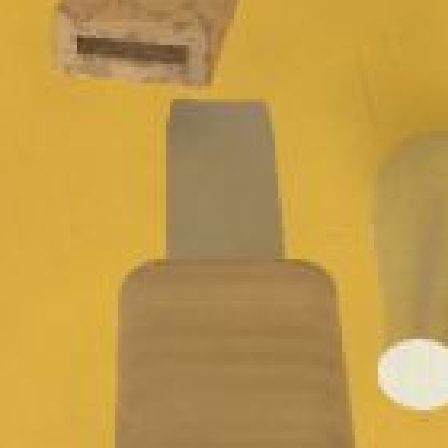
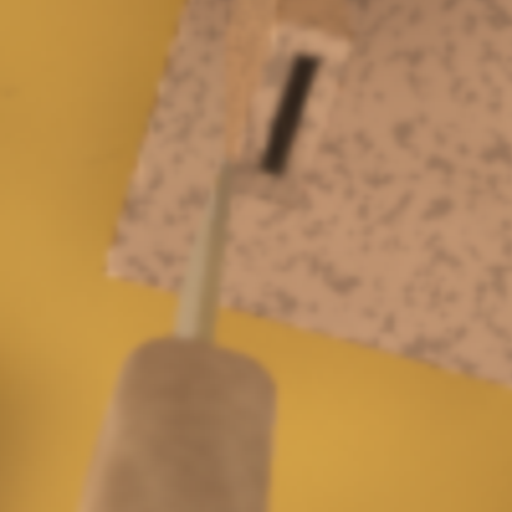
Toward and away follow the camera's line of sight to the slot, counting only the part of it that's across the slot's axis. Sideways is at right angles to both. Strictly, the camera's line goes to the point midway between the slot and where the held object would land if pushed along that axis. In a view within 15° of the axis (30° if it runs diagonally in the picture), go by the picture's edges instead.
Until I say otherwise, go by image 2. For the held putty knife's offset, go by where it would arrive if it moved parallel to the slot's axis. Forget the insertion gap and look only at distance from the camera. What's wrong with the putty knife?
Too far from the camera.
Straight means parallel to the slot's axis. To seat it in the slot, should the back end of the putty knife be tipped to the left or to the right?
right
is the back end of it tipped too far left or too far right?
left
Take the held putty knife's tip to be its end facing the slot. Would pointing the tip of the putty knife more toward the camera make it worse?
Yes
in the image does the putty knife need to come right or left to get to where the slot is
right
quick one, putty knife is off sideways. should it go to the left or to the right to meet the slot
to the right
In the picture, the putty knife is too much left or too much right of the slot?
Too much left
